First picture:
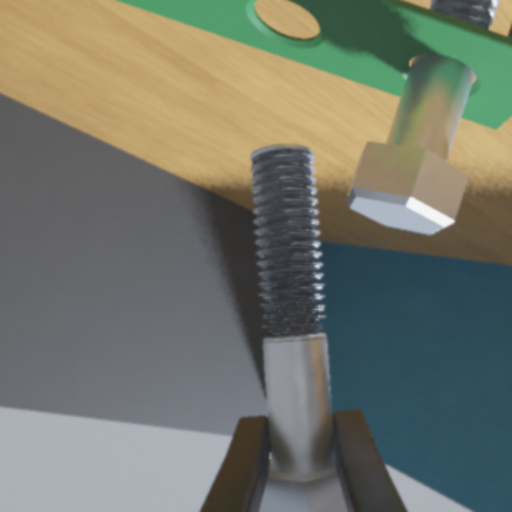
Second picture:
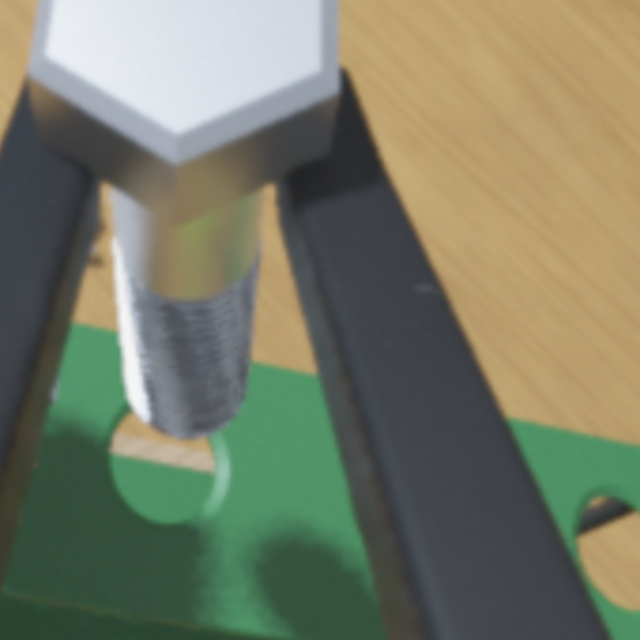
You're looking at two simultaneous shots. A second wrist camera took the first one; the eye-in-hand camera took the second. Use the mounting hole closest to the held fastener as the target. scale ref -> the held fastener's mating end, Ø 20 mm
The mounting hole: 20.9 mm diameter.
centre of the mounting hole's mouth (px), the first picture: [285, 24]
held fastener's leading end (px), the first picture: [281, 153]
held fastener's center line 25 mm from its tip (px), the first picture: [287, 235]
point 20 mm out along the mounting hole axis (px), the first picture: [265, 87]
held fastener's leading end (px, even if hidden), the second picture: [188, 380]
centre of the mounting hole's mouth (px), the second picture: [166, 460]
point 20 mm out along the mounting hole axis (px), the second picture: [208, 427]
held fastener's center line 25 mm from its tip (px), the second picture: [188, 321]
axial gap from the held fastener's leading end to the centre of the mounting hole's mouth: 37.1 mm
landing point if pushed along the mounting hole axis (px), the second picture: [111, 447]
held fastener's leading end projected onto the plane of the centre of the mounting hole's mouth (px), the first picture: [319, 36]

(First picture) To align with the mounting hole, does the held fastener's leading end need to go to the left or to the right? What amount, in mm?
10.7 mm left

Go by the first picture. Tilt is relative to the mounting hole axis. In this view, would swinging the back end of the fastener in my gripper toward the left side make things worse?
No

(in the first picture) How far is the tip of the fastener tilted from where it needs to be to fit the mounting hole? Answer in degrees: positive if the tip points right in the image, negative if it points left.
-21.6°

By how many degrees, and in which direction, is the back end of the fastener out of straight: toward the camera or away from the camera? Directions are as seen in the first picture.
4.1°, toward the camera

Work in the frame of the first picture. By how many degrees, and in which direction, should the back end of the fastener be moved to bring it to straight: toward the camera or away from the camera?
4.1°, away from the camera

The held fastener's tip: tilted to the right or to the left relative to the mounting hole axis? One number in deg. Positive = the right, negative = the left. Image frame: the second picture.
+21.9

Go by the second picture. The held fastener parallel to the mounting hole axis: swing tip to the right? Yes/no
no
